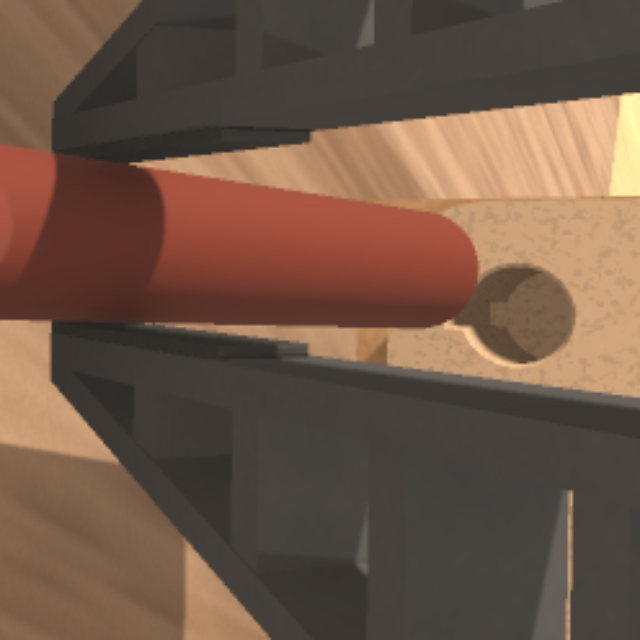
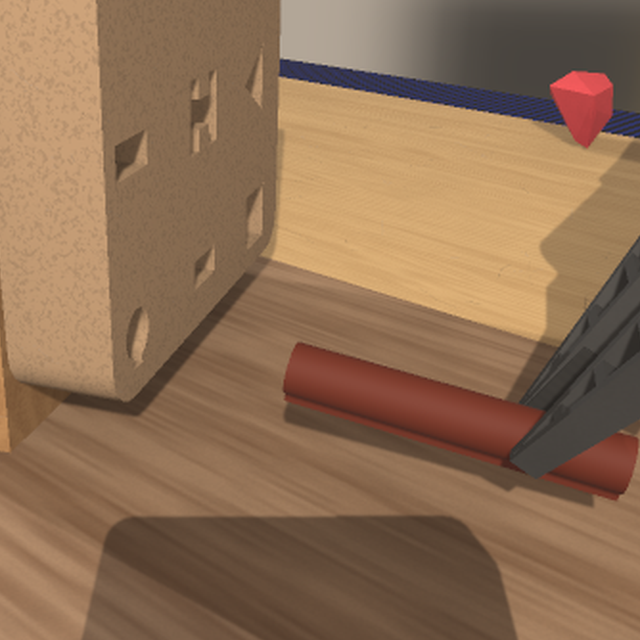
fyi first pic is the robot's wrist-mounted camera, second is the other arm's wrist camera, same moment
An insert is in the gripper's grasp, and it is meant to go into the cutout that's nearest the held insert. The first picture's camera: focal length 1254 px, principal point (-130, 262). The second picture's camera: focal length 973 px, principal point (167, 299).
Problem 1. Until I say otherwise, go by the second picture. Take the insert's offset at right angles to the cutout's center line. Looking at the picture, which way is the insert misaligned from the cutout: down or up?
Down

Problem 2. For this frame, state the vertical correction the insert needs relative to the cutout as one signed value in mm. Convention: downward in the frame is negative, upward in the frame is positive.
+2 mm

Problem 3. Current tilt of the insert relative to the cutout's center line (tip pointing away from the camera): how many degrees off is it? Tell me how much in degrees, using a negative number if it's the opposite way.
-3

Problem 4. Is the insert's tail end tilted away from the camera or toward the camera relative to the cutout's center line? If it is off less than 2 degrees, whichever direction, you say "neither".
Away

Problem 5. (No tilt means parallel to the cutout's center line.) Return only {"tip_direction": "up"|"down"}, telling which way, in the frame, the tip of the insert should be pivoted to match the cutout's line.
{"tip_direction": "down"}

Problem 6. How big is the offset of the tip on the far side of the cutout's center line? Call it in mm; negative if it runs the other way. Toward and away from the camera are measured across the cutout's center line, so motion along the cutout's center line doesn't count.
-4

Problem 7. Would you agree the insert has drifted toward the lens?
Yes

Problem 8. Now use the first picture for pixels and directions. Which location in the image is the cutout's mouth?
(516, 315)

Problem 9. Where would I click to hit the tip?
(418, 270)

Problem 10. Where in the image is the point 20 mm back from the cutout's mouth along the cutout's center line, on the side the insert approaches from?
(472, 314)

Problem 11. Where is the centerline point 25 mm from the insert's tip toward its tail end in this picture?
(293, 258)

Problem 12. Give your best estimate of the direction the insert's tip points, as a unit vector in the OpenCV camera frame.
[0.75, 0.04, 0.66]

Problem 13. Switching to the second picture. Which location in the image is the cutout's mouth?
(137, 334)

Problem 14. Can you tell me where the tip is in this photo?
(291, 367)

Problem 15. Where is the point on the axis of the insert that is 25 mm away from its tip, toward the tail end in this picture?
(399, 398)

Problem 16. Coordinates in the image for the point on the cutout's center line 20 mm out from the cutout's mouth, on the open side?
(213, 346)

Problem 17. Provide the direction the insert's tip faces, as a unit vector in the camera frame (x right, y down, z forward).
[-0.92, -0.26, 0.30]

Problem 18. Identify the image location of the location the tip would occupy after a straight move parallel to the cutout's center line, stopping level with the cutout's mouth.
(130, 341)

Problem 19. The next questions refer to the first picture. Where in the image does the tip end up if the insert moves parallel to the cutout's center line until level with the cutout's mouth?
(517, 280)

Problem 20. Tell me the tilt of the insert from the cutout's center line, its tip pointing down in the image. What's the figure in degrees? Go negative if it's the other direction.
1

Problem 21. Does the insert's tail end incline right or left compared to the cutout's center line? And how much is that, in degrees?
8 degrees left

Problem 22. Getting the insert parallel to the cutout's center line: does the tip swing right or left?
Left
